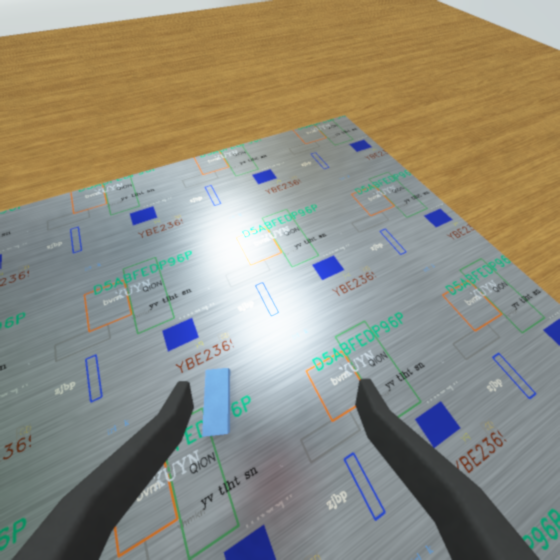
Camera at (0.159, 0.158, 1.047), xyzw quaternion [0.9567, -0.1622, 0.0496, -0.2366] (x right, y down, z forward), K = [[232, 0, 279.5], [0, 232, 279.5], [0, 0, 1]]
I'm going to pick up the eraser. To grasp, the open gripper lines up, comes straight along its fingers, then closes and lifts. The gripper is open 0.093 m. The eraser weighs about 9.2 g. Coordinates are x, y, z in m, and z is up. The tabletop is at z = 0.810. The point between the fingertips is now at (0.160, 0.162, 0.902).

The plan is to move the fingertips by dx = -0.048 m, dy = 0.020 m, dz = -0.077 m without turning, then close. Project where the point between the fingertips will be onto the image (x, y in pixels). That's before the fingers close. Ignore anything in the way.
(215, 393)

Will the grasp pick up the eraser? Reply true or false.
true
